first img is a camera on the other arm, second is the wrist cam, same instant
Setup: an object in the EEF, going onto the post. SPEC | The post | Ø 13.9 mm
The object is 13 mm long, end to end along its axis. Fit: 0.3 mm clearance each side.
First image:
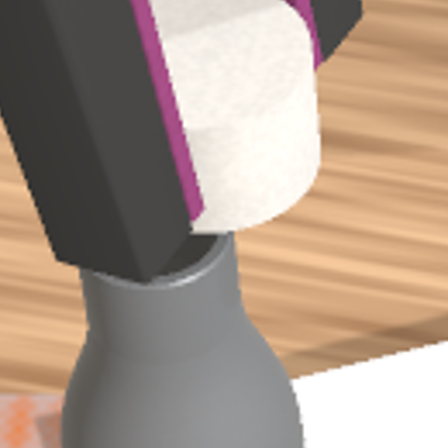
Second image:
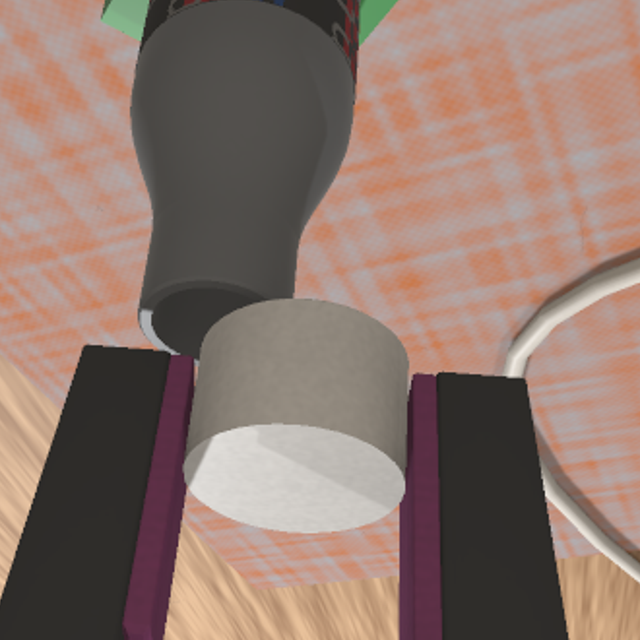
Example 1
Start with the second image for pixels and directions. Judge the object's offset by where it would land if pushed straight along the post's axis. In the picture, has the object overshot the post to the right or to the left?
It has overshot to the right.
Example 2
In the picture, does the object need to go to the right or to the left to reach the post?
It needs to go to the left.
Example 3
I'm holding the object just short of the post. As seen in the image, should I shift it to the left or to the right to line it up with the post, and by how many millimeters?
To the left, 8.4 mm
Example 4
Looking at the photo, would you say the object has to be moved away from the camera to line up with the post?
No
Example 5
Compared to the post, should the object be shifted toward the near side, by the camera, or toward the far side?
Toward the near side, 1.1 mm.
